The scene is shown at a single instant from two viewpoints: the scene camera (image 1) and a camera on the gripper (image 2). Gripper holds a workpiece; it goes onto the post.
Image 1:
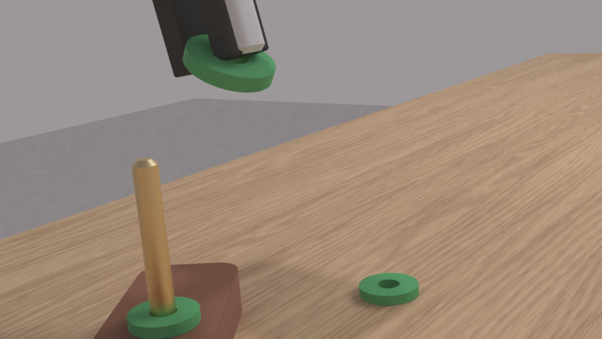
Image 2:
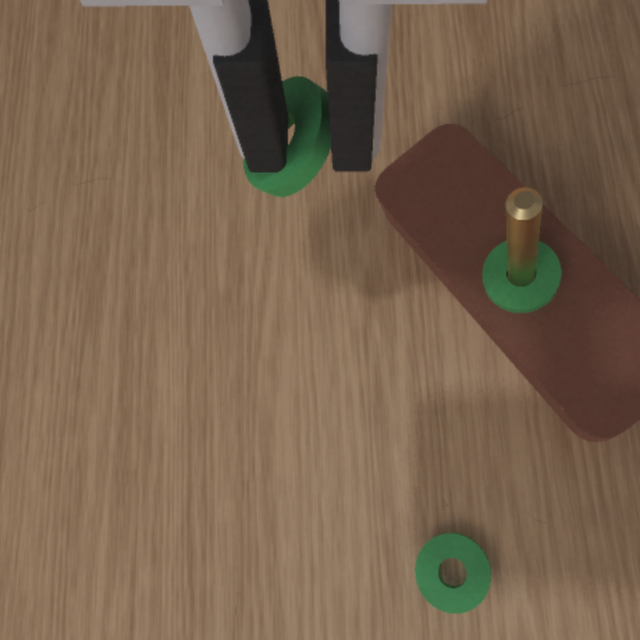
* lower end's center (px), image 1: (227, 70)
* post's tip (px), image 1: (144, 159)
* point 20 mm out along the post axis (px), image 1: (135, 93)
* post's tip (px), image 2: (524, 200)
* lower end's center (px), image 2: (295, 142)
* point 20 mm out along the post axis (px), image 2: (526, 154)
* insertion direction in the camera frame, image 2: [0.25, 0.23, 0.94]
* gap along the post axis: 28.1 mm
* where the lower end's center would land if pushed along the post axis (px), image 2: (334, 203)
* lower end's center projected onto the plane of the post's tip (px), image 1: (238, 177)
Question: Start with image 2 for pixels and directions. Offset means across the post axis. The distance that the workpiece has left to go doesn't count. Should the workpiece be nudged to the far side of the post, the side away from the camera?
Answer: No
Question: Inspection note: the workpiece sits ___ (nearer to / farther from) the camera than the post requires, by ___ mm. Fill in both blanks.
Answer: Farther from, 15.3 mm
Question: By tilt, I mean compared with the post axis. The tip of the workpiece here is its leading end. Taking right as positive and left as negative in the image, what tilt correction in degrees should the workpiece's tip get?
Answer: -26°
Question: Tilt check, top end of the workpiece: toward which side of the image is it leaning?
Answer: Left
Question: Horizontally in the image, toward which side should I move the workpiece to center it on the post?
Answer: The right.
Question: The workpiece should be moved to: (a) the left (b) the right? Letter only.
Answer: b
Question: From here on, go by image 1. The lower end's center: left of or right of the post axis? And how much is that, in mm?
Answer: right, 25.4 mm
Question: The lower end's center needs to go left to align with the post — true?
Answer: yes
